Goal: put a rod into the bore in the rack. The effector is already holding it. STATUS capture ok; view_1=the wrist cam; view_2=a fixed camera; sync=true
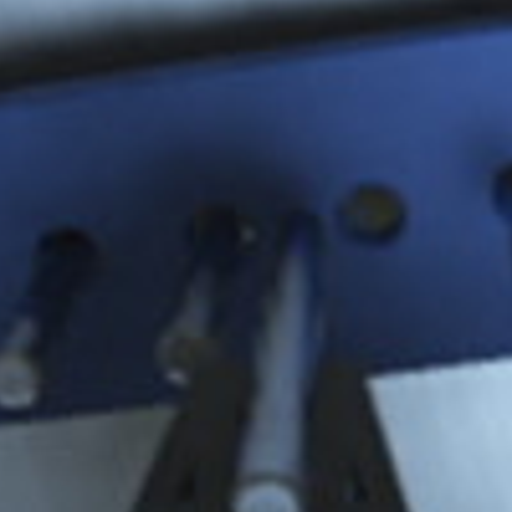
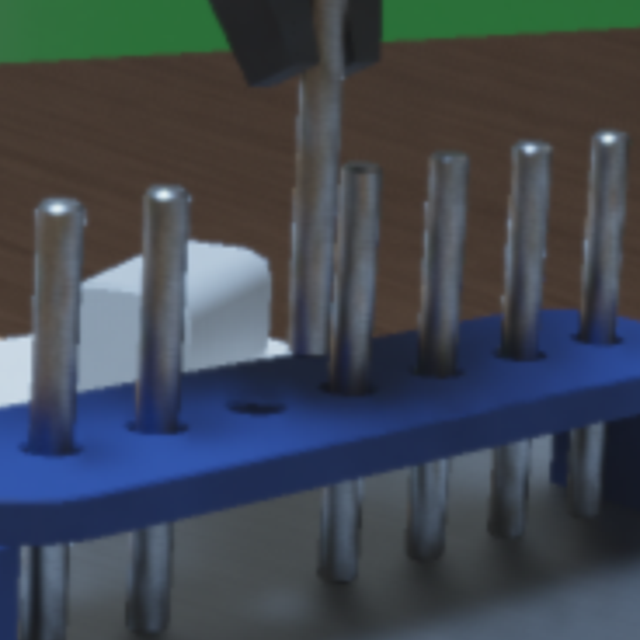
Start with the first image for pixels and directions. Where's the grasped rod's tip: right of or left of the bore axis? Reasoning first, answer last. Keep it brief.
Tip at (300, 231), bore at (372, 216)
Gap along the axis ≈ 6.1 mm
Pushed straight in, it lands at (303, 211)
Its miss has a component of 69.3 px left
Scale that way ≈ 10.09 px/mm
Offset = 69.3 / 10.09 = 6.9 mm
=> left

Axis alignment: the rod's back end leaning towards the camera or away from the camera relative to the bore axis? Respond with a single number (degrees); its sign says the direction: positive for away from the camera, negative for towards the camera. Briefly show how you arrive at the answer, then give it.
If it were straight, the rod would be seen about 20° from end-on
It's seen about 20° from end-on
Its back end leans 20 - 20 = 0°
=> 0
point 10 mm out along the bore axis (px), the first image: (371, 251)
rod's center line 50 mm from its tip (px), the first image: (271, 475)
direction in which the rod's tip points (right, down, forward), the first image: [0.01, -0.35, 0.94]
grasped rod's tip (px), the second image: (307, 354)
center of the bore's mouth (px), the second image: (255, 406)
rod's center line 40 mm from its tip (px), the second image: (323, 39)
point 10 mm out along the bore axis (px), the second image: (260, 328)
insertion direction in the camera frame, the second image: [-0.11, 0.97, 0.20]
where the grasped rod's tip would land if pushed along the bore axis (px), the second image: (305, 401)
